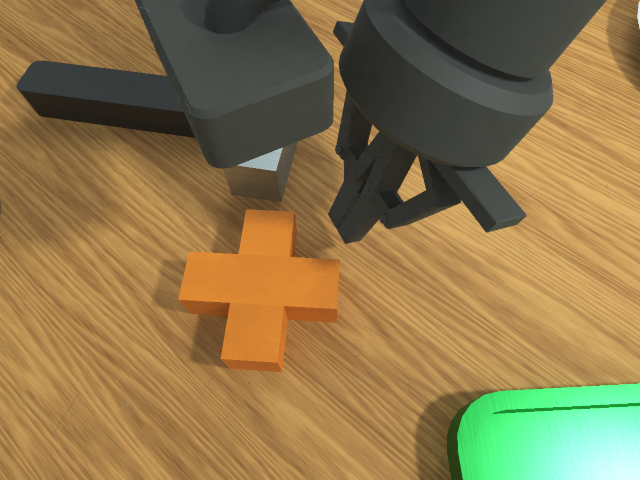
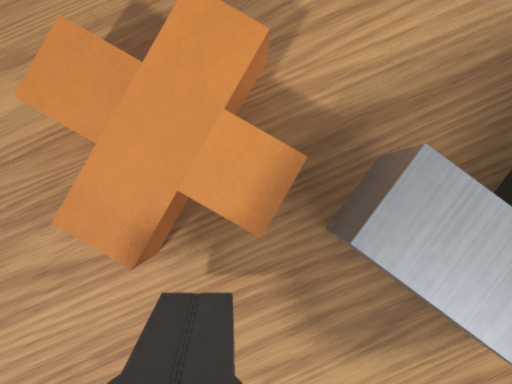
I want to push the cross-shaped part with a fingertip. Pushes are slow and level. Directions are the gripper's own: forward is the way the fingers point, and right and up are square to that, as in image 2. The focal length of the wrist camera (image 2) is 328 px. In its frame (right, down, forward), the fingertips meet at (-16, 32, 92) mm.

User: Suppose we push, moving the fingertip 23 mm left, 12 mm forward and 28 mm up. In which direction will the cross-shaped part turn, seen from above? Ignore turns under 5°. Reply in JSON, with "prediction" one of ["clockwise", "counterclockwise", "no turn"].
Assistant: {"prediction": "clockwise"}
